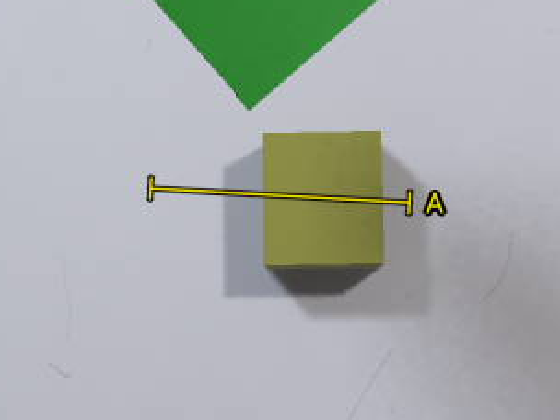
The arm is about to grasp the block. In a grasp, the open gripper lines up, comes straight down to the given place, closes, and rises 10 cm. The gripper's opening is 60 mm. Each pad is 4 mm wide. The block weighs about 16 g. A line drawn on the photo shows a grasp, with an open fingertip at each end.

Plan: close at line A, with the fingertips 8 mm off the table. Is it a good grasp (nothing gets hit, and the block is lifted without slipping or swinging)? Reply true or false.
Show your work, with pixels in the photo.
Open fingertips: [150, 188] and [409, 202]
Way in: clear.
The fingers overlap it by 15 mm from their tips.
Width at the pads: 26 mm
Once gripped, the pads press on it head-on.
Weight: about 16 g
Center of mass: [323, 201], 1 mm horizontally from the middle of where it's gripped
The pads can hold that.
Answer: true
